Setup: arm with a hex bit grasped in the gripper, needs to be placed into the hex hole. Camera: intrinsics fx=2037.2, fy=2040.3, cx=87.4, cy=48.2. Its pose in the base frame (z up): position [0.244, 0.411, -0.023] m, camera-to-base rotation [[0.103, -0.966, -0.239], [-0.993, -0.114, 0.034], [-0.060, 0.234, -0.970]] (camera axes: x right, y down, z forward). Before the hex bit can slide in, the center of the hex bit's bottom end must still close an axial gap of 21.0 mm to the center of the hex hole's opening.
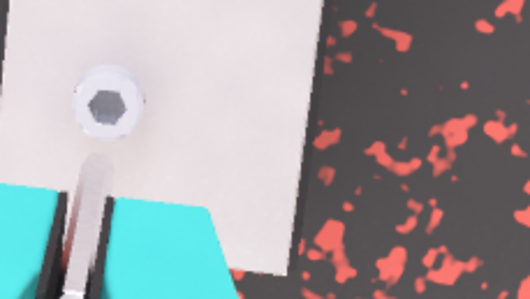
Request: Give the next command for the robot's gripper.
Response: It's lined up and straight, so push it straight in.

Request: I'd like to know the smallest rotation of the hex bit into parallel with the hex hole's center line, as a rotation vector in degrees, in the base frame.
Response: [0, 0, 0]

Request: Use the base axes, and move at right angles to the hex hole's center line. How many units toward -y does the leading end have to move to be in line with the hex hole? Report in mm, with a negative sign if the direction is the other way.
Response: 0

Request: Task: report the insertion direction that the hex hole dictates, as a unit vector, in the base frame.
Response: [0.00, 0.00, -1.00]

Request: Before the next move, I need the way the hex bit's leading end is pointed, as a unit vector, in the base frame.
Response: [0.00, 0.00, -1.00]
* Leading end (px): (97, 167)
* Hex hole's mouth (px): (107, 107)
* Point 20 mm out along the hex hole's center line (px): (96, 163)
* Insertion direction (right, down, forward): [0.06, -0.23, 0.97]
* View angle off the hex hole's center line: 15 degrees
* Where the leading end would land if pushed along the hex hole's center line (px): (109, 107)
